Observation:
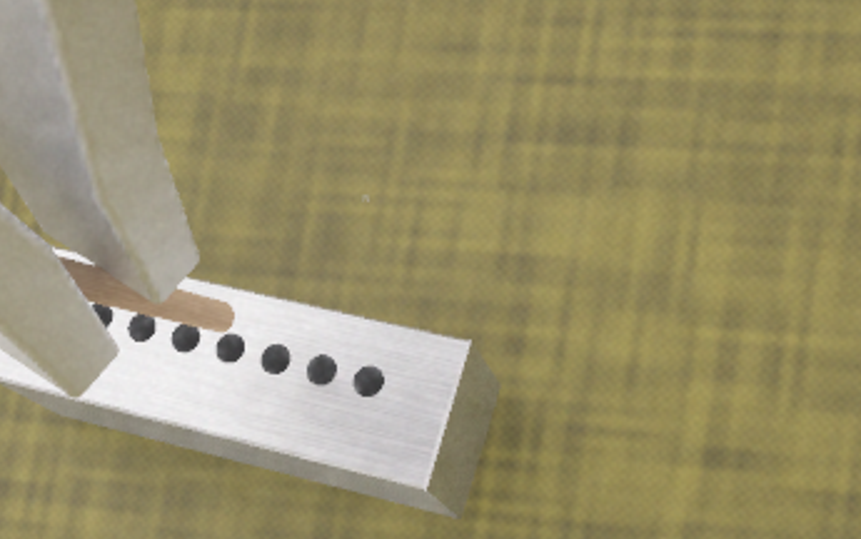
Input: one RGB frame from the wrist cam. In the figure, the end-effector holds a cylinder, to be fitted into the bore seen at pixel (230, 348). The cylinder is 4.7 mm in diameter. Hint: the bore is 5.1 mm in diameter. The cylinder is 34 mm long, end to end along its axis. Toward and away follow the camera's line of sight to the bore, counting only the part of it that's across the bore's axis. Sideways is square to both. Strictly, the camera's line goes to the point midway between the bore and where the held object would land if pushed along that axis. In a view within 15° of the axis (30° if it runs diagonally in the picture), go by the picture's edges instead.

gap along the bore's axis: 11.1 mm
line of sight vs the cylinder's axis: 40 degrees

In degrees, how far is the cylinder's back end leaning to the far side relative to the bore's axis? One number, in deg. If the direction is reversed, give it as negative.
3
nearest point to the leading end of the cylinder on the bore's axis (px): (197, 322)

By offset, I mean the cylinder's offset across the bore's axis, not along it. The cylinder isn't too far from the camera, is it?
No, it isn't.

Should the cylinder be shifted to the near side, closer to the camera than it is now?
No

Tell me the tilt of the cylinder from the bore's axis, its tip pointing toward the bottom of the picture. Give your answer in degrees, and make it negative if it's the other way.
-17
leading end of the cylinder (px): (221, 317)
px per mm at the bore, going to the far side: 5.6
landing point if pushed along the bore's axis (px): (253, 343)
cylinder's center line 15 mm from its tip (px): (151, 299)
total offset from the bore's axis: 3.9 mm
